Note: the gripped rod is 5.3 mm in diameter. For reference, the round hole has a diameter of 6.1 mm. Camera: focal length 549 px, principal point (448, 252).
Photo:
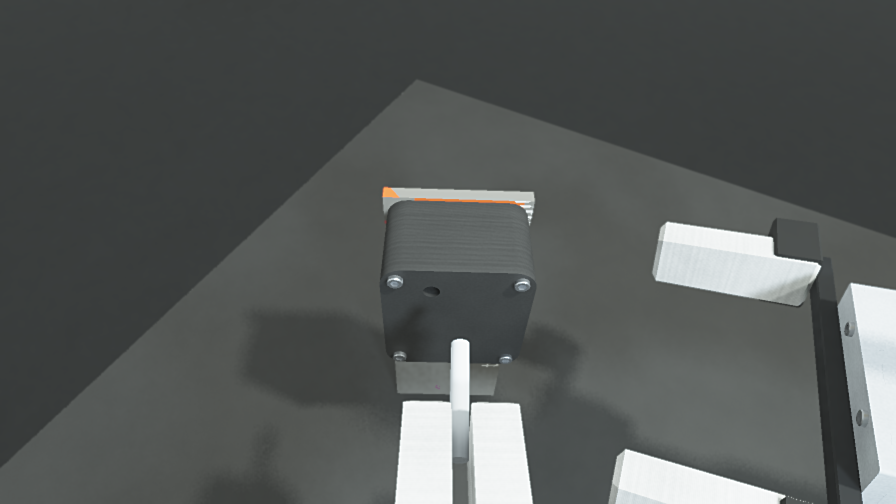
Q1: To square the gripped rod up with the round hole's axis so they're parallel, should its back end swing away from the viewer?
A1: no
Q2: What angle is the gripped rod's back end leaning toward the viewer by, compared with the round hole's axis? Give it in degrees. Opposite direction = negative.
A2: -2.6
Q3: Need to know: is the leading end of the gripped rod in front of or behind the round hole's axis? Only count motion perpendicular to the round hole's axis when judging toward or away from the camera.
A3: in front
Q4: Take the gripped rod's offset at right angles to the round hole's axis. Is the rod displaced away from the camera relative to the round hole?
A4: No
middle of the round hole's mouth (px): (431, 291)
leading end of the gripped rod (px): (460, 343)
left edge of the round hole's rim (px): (422, 291)
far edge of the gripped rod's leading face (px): (459, 348)
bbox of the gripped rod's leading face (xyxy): [451, 339, 468, 348]
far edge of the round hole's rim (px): (431, 296)
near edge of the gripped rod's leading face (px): (460, 339)
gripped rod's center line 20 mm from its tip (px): (459, 408)
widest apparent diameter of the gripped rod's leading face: 18 px
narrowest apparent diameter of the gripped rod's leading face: 9 px
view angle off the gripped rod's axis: 61.2°
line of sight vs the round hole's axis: 53.3°
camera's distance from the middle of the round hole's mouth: 19.5 cm
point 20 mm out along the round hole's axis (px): (429, 340)
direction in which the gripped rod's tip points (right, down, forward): [0.02, -0.78, 0.62]
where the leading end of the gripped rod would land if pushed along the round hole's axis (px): (459, 266)
